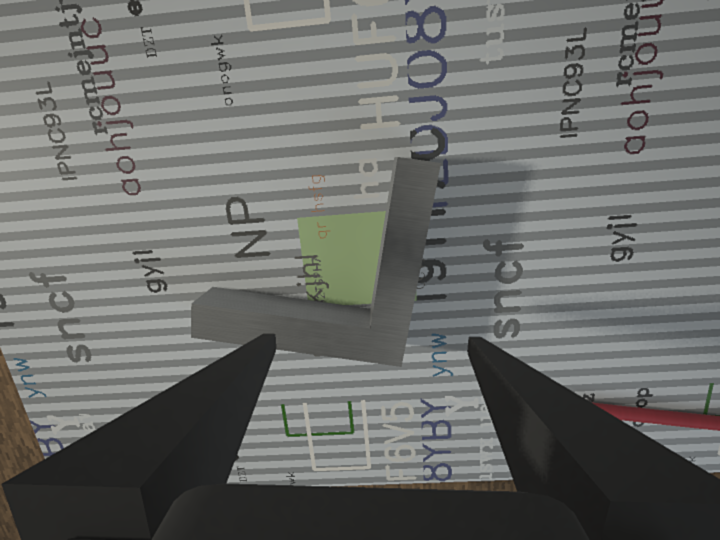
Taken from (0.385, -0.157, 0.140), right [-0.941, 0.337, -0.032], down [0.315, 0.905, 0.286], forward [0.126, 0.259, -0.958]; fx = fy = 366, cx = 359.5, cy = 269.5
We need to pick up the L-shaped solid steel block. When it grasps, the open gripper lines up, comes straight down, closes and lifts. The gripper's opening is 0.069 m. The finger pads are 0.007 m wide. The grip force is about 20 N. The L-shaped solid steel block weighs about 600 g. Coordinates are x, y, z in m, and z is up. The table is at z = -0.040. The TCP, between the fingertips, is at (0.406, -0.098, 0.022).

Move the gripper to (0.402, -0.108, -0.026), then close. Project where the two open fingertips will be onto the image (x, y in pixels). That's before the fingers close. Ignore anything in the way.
(299, 272) and (444, 274)

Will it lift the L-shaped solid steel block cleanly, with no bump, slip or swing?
Yes.

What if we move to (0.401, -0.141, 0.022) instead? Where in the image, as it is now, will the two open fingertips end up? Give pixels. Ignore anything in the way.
(238, 224) and (448, 225)

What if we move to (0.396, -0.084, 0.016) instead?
(319, 356) and (501, 359)
